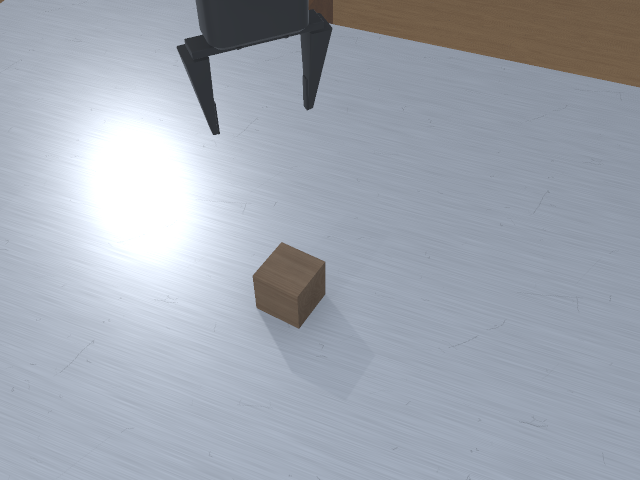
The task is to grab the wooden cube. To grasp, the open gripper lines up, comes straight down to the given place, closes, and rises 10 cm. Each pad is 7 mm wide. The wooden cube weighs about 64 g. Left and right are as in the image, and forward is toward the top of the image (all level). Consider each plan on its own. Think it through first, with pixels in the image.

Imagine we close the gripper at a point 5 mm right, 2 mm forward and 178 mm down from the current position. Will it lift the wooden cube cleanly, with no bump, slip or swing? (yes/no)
Open fingertips: [246, 280] and [315, 257]
Their height above the table: 22 mm
Way in: clear.
The fingers overlap it by 25 mm from their tips.
They meet a corner or a slope.
That's too steep for friction to hold.
Answer: no

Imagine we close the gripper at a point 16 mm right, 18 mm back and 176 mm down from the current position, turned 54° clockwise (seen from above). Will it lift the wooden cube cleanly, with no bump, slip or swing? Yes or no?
Open fingertips: [260, 269] and [324, 299]
Their height above the table: 25 mm
Way in: clear.
The fingers overlap it by 23 mm from their tips.
Width at the pads: 46 mm
Once gripped, the pads press on it head-on.
Weight: about 64 g
Center of mass: [290, 285], 1 mm horizontally from the middle of where it's gripped
The pads can hold that.
Answer: Yes
